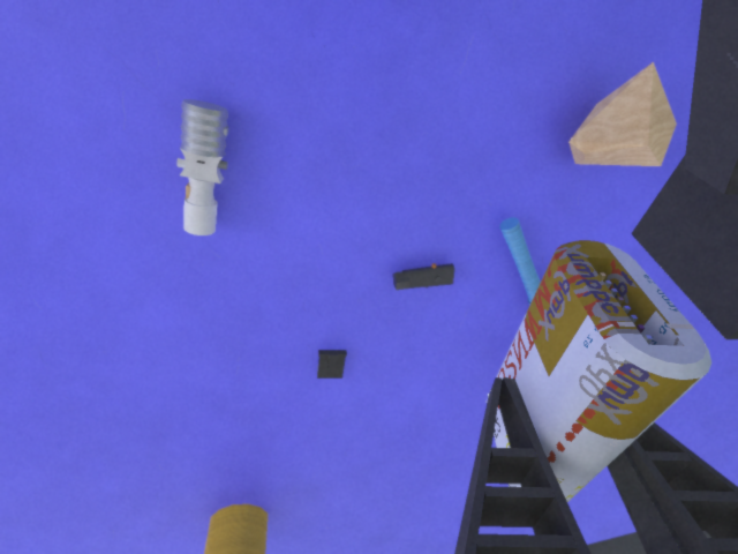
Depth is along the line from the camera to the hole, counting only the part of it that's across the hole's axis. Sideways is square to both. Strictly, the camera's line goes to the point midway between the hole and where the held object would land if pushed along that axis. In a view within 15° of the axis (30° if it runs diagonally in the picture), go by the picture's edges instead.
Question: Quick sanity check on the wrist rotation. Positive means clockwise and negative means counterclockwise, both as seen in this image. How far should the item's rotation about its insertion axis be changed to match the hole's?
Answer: 3°
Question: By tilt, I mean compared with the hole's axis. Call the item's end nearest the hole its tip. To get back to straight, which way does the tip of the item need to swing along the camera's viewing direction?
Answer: Toward the camera
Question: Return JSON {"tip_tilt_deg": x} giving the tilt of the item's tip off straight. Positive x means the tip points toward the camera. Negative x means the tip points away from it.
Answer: {"tip_tilt_deg": -2}
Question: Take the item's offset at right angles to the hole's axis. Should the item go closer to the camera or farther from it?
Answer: Farther
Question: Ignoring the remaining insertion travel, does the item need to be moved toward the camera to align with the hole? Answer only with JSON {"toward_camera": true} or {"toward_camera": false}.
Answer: {"toward_camera": false}
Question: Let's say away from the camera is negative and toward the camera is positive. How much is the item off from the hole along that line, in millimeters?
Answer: +4.3 mm
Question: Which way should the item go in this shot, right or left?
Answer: It should go left.
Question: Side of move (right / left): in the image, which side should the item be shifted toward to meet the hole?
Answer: Left
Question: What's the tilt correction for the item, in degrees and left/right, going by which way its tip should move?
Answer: 3° right
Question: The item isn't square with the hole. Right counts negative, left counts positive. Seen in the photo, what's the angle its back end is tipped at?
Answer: -3°
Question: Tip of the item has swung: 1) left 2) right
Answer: 1
